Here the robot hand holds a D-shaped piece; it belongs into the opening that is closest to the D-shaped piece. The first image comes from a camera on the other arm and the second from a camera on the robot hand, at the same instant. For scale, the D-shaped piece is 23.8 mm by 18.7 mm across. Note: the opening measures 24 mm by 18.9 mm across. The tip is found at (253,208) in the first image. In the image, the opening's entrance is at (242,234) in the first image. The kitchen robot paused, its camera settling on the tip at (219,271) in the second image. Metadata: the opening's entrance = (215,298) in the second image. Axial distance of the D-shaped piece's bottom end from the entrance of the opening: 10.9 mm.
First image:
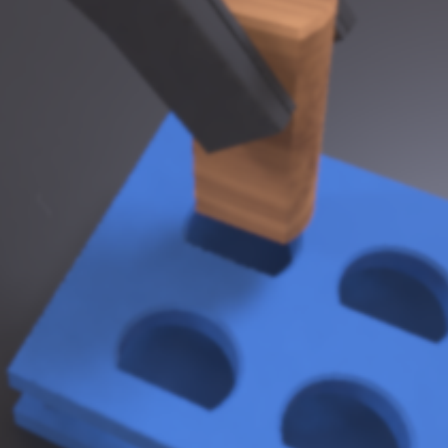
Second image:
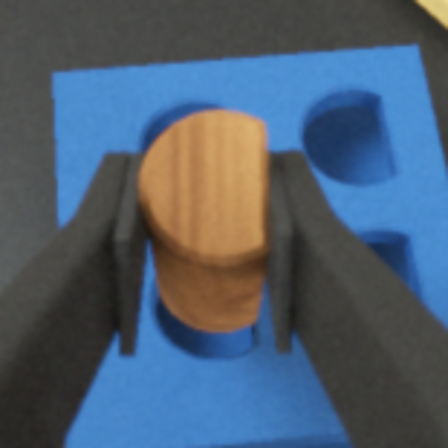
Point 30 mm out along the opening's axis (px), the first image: (267,140)
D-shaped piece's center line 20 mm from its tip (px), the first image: (255,136)
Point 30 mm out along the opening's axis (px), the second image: (215,232)
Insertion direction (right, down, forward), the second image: [-0.05, 0.49, 0.87]
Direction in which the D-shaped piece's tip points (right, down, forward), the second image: [-0.05, 0.34, 0.94]
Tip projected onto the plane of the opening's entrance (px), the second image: (219,293)
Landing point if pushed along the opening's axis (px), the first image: (245,238)
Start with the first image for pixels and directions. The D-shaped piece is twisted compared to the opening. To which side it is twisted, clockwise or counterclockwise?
Clockwise
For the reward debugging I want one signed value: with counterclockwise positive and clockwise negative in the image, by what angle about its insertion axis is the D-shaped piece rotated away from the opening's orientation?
-5°
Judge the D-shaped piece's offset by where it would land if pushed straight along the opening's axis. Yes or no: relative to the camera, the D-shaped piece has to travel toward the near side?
No
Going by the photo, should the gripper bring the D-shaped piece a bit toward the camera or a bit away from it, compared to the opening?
A bit away from the camera, 1.0 mm.
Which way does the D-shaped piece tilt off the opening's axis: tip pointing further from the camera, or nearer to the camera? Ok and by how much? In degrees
2° nearer
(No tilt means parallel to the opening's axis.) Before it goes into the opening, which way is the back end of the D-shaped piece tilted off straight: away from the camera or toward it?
The back end is tilted 2° away from the camera.
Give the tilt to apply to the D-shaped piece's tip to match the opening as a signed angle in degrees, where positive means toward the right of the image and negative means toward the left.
-9°
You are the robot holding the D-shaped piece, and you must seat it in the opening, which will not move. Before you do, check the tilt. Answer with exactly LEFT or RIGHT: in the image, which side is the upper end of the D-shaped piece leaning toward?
LEFT
